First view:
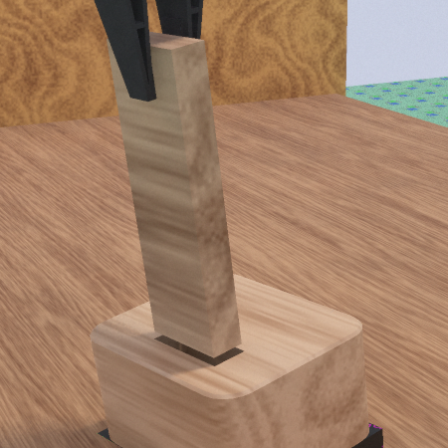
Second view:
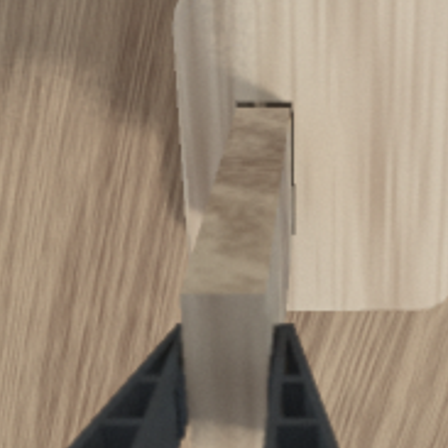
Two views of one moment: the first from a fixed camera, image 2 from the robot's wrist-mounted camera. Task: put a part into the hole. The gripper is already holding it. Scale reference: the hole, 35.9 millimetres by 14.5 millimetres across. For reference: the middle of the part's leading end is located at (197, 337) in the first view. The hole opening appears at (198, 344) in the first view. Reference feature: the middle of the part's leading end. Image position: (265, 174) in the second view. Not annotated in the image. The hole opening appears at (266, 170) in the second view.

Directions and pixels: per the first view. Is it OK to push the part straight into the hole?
Yes. It's lined up and straight, so guide it straight in.

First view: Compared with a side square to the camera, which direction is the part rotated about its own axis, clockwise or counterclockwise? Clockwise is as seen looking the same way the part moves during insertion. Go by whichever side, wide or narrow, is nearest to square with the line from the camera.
counterclockwise

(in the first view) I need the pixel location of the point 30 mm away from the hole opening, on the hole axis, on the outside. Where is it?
(187, 271)

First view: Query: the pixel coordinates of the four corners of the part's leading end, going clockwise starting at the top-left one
(154, 331), (182, 318), (241, 343), (213, 357)

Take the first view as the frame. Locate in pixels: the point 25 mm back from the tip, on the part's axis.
(188, 276)

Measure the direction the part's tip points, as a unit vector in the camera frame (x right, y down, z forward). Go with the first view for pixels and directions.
[0.09, 0.87, 0.48]

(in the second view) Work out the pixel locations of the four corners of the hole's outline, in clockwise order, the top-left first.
(235, 102), (292, 102), (295, 234), (241, 234)

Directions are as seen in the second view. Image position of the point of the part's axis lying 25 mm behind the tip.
(259, 208)

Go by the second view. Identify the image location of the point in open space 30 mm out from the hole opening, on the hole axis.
(259, 210)

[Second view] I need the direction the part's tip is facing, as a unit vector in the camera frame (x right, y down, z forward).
[0.00, -0.45, 0.89]

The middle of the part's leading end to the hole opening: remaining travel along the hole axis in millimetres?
3.2 mm

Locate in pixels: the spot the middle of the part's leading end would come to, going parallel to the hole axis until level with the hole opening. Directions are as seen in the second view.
(266, 170)

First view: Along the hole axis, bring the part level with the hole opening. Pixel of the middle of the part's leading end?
(198, 344)
